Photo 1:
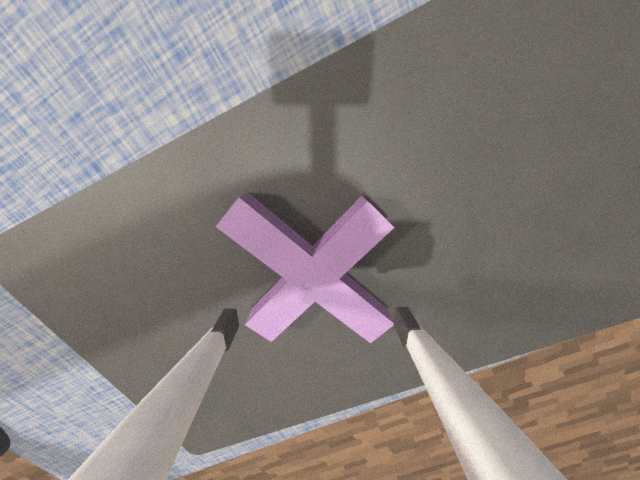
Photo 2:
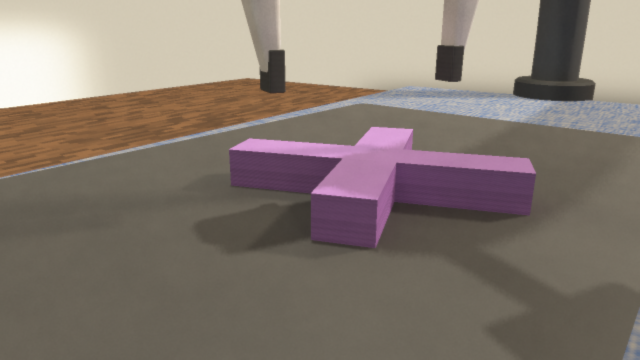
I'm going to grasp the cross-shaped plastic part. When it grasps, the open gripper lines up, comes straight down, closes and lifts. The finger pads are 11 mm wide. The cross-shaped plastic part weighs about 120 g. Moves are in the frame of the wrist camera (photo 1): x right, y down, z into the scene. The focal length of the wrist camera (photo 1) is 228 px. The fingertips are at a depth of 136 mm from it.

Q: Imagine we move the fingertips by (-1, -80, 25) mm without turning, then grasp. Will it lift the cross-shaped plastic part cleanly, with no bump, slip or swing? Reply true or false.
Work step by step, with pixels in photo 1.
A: Open fingertips: (250, 191) and (381, 191)
Their height above the table: 2 mm
Way in: a finger hits the cross-shaped plastic part at (232, 205).
Answer: false
